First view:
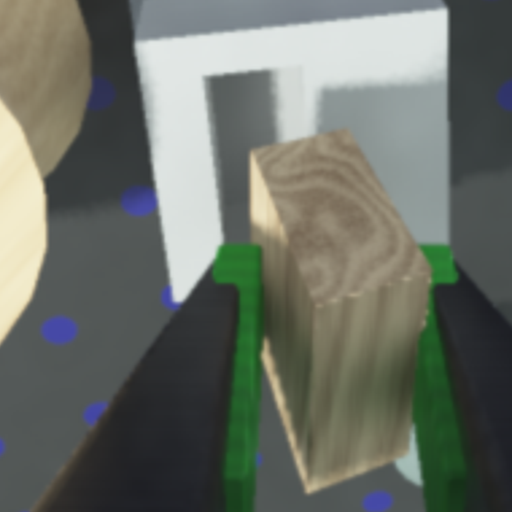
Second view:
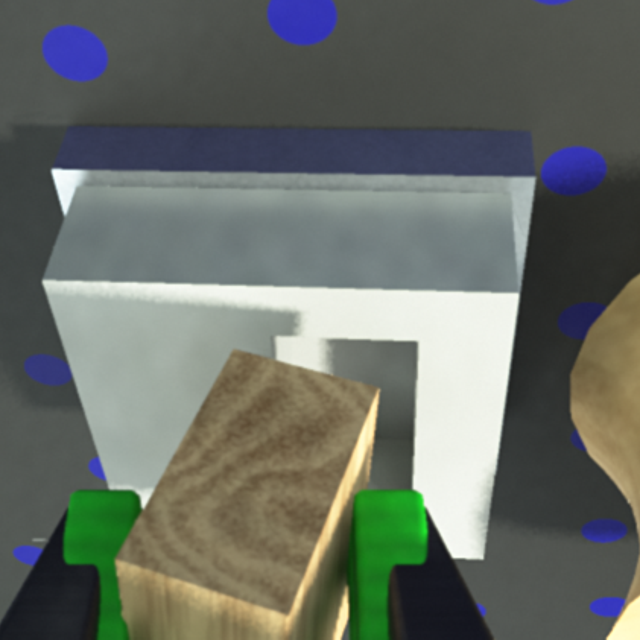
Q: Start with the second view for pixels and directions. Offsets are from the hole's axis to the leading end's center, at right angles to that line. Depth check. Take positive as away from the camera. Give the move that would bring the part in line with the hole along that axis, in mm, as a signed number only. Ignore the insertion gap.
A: +4.2
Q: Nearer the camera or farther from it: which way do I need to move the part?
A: Farther from it.
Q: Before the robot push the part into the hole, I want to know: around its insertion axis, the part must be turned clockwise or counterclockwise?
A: Counterclockwise
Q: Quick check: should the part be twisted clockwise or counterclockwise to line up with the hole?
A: counterclockwise
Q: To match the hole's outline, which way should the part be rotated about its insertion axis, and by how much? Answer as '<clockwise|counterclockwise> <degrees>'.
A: counterclockwise 4
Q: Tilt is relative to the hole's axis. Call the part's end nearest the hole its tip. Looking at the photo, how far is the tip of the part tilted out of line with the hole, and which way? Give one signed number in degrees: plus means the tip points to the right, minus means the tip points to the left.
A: 14°
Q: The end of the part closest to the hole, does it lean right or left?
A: It leans right.
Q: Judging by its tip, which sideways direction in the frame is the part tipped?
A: Right
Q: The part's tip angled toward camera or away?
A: away
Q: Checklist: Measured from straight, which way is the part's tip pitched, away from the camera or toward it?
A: The tip is pitched 5° away from the camera.
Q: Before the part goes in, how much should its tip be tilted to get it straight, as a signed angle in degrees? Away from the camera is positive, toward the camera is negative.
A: -5°
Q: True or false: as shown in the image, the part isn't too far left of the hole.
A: False
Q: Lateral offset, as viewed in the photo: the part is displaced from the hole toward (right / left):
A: Left
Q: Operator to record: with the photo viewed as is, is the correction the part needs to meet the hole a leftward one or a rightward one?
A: Rightward
